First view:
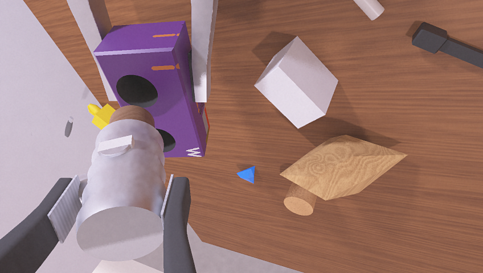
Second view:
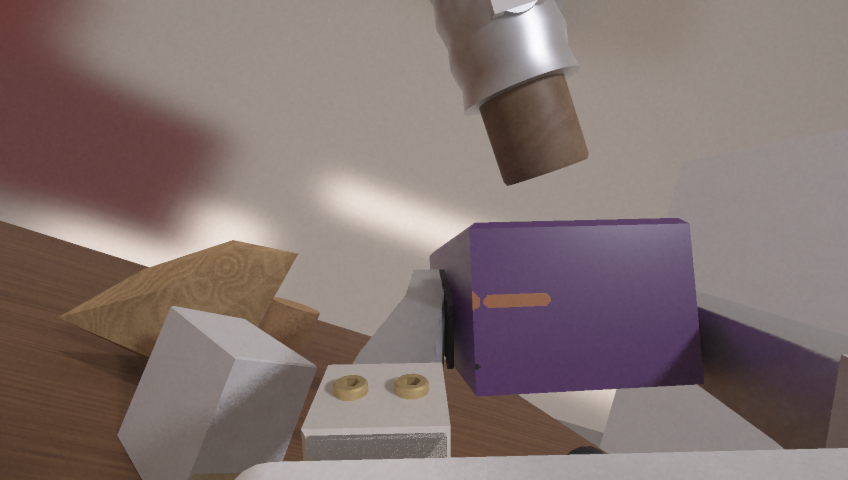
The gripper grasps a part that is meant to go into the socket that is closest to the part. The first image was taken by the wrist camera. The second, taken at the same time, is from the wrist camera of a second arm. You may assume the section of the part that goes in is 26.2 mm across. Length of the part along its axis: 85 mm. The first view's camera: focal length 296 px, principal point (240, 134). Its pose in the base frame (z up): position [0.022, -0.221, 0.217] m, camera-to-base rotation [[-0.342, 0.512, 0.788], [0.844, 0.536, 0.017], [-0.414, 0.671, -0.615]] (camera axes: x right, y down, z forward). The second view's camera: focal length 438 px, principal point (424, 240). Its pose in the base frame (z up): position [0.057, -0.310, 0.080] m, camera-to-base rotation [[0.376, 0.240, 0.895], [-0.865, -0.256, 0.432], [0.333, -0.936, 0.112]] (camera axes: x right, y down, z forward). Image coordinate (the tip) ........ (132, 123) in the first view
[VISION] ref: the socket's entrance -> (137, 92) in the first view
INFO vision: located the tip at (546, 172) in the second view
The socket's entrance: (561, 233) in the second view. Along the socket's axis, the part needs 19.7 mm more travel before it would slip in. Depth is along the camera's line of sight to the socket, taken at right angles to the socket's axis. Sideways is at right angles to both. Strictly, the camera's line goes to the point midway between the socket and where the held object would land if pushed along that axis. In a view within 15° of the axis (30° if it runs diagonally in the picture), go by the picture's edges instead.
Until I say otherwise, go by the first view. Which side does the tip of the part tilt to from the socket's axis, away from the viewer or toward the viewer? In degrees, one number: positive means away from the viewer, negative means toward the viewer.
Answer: 18

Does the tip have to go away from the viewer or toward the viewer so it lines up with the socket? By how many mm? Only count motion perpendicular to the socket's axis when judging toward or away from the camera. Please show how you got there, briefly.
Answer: The first view: tip at (132, 123), socket at (137, 92)
The second view: tip at (546, 172), socket at (561, 233)
Let g be the gap along the axis, d the offset away from the first view's camera, and s the offset to the right in the first view
s ≈ 5.4 mm
In the first view it looks 18.5 mm out along the axis: 0.68 g + 0.73 d - 0.01 s = 18.5
In the second view it looks 18.9 mm out along the axis: 1.0 g - 0.09 d - 0.02 s = 18.9
Solving: g = 19.6 mm, d = 7.1 mm
=> Toward, 7.1 mm

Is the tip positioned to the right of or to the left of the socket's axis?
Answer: Right
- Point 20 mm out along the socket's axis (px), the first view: (127, 112)
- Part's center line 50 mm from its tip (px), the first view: (128, 176)
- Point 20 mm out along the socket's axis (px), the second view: (557, 163)
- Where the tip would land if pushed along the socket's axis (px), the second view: (550, 236)
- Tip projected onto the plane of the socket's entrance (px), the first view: (141, 102)

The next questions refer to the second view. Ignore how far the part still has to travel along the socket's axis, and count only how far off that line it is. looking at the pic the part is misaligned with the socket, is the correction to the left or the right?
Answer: to the right

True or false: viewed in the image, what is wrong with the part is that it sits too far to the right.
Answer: False
